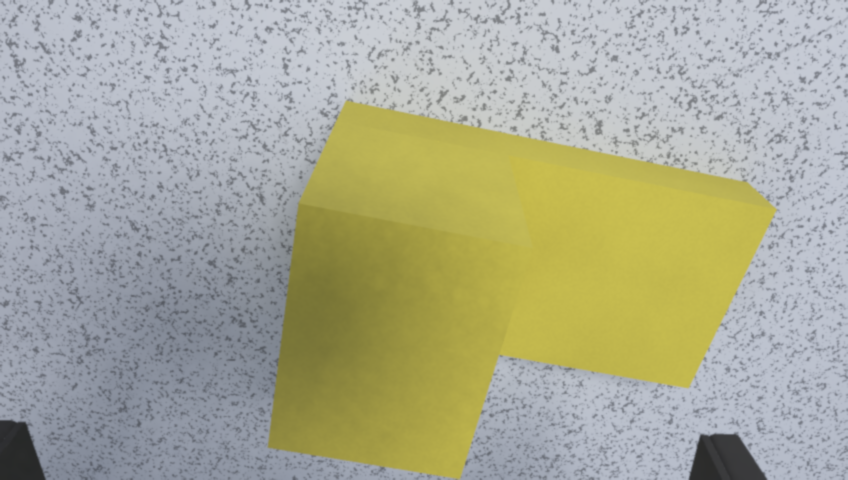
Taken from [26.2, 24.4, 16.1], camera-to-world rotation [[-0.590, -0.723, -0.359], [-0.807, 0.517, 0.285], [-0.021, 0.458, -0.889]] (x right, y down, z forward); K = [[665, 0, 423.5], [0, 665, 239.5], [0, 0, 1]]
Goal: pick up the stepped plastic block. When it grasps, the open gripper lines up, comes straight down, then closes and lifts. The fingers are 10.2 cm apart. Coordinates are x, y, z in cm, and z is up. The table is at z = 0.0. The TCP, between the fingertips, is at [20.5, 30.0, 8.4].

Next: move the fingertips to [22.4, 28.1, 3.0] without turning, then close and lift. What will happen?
It's held firmly, and lifts cleanly.

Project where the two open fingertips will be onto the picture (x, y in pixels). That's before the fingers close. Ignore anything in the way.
[165, 175] and [646, 181]

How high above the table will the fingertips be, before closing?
3.0 cm
